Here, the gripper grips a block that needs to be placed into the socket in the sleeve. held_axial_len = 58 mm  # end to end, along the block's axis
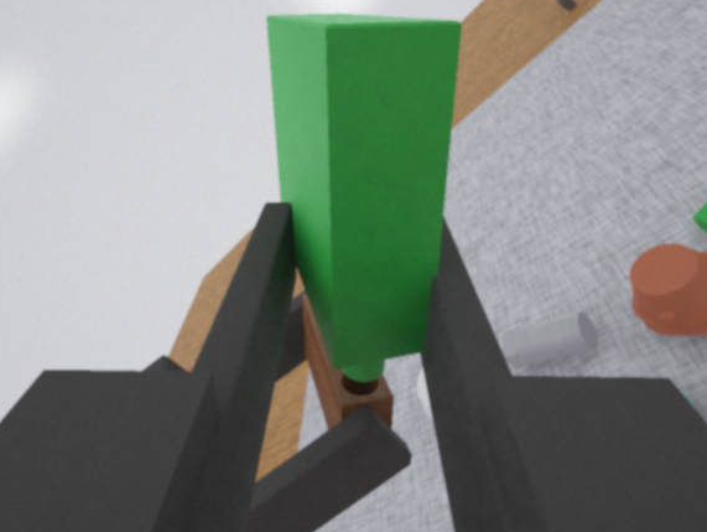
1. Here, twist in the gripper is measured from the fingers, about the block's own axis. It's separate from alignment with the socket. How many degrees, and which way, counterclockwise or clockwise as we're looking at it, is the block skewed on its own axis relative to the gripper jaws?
16 degrees counterclockwise

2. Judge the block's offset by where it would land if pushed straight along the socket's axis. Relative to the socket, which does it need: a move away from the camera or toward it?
away

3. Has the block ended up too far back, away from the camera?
No
